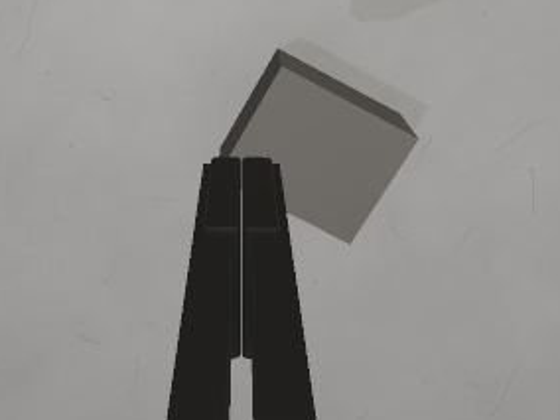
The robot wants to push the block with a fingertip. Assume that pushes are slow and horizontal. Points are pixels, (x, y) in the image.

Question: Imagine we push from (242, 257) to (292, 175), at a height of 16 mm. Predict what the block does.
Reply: It slides along with almost no turn.
